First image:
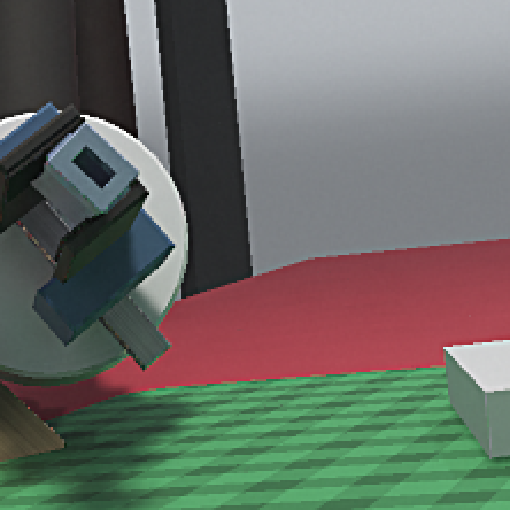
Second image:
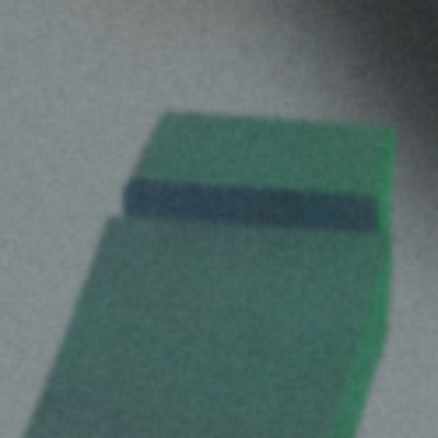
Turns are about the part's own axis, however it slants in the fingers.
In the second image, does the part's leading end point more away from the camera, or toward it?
away
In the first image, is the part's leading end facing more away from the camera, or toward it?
toward
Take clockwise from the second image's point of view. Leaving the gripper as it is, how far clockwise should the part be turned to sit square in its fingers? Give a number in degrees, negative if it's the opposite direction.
-7
